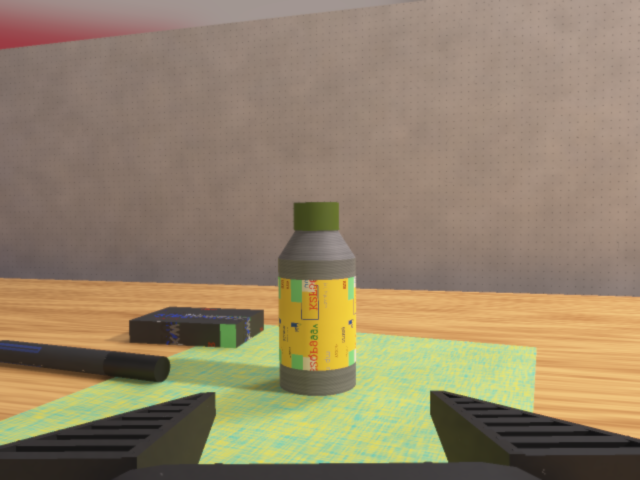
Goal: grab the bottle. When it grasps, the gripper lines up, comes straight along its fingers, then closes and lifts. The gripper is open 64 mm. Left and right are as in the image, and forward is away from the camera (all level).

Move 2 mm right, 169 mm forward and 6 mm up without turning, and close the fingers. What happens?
It's held firmly, and lifts cleanly.

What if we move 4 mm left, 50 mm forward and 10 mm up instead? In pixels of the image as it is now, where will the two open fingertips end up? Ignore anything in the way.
[229, 333] and [392, 332]

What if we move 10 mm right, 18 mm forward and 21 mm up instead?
[255, 323] and [448, 321]

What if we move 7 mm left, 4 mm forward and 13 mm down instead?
[195, 439] and [402, 438]

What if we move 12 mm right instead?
[254, 403] and [468, 401]
